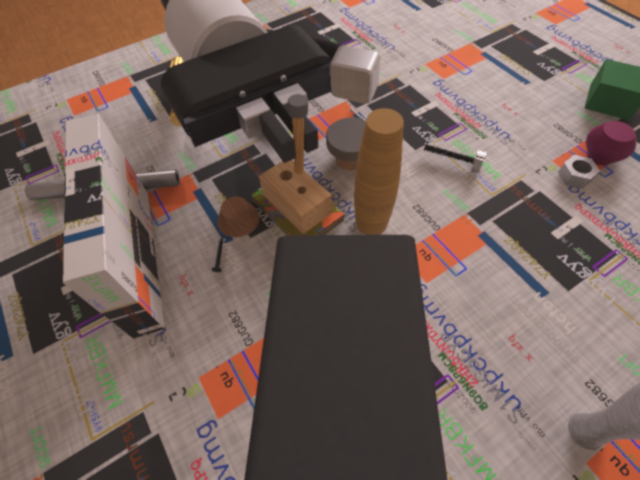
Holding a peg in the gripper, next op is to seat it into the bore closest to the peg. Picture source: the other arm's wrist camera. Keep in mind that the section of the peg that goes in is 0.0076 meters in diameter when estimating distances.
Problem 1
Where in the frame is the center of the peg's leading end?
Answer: [299, 170]

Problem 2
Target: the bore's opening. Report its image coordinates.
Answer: [301, 190]

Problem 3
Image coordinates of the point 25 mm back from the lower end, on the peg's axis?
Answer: [298, 146]

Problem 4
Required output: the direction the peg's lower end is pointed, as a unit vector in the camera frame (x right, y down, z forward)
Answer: [-0.03, 0.56, 0.83]

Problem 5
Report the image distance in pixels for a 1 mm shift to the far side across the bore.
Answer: 1.0

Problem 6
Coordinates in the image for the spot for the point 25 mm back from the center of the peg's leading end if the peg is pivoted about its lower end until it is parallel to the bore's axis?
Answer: [296, 147]

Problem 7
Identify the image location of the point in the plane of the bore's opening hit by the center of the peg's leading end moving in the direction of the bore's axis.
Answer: [301, 189]

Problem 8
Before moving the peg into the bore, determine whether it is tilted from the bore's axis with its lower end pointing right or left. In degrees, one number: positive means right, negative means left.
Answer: -4

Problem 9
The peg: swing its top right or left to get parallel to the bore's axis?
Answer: Left

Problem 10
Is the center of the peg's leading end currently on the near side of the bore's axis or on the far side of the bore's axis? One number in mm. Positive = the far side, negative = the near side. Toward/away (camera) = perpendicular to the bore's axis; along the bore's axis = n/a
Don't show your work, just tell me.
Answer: 0.8

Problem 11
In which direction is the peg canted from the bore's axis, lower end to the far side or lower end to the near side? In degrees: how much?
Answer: 1° to the near side

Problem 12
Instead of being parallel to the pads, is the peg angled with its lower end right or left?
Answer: Left
